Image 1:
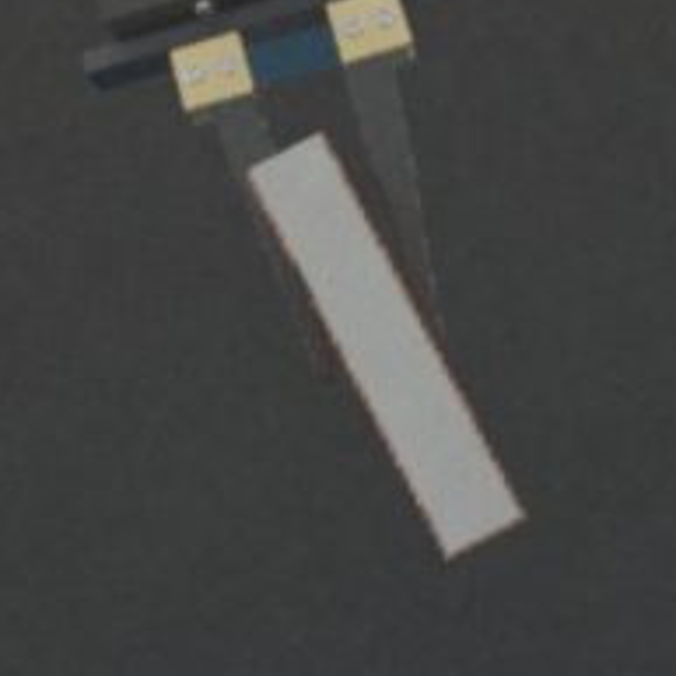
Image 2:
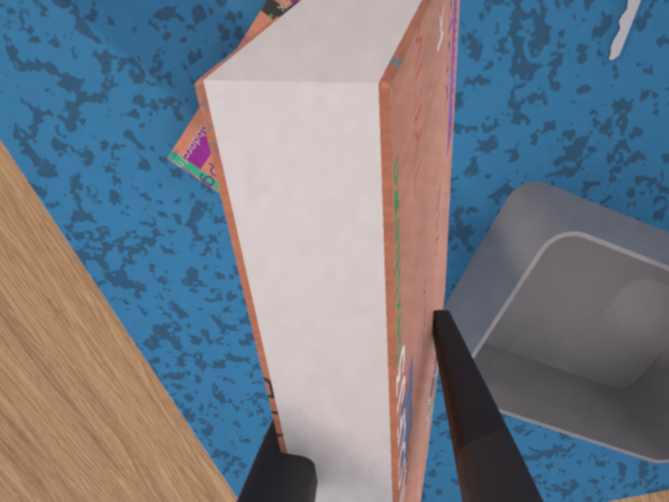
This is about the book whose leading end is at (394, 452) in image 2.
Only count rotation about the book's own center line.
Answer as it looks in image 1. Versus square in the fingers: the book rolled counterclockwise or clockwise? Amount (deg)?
11 degrees counterclockwise
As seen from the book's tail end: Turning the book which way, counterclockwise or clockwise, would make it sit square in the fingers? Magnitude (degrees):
11 degrees counterclockwise
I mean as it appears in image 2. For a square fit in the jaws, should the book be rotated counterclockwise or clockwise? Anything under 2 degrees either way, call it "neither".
Counterclockwise
